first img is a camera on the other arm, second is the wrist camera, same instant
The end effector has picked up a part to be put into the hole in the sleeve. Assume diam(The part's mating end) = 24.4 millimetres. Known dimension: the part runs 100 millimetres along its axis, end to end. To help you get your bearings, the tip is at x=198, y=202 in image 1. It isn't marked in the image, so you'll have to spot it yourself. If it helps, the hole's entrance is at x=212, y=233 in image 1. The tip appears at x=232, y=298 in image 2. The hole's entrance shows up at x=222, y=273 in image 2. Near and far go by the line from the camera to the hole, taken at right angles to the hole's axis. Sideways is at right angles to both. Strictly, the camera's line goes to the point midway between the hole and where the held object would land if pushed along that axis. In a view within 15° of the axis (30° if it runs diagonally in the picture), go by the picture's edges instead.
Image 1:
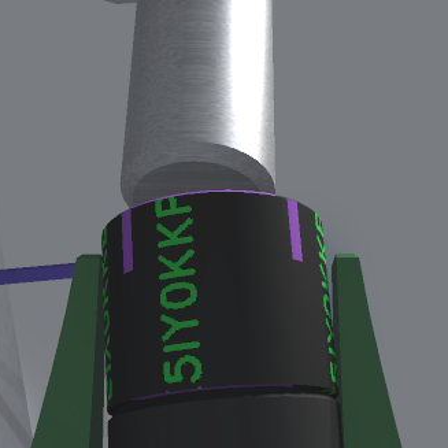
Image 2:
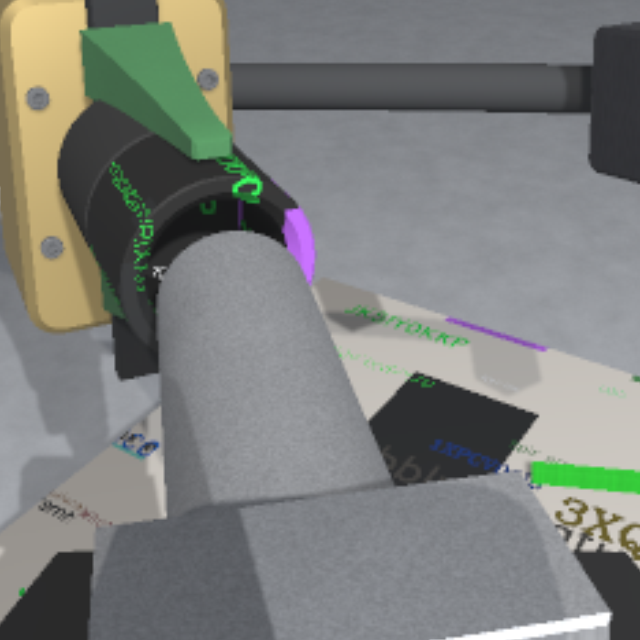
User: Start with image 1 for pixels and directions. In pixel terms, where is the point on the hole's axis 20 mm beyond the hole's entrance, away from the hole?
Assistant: x=204, y=117

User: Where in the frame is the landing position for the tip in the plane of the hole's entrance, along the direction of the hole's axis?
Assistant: x=200, y=234

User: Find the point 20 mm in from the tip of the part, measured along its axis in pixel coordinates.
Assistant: x=201, y=105

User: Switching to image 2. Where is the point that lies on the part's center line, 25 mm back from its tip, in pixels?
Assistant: x=249, y=370

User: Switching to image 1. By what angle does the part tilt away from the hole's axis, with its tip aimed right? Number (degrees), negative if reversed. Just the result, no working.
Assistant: -4.6

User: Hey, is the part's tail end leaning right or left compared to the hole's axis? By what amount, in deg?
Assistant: 4.6° right

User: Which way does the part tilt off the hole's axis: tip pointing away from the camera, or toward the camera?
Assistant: toward

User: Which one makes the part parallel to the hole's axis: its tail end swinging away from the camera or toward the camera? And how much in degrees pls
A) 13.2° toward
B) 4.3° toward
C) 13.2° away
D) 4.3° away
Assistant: A

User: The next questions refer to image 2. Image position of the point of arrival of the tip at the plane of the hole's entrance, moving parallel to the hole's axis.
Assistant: x=222, y=284

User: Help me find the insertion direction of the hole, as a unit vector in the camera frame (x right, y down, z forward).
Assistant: [-0.41, -0.26, 0.87]

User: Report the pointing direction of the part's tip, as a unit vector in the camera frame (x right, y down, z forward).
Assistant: [-0.19, -0.21, 0.96]

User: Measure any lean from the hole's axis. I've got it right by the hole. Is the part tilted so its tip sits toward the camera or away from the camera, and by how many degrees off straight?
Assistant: Tip away from the camera, 10.6°
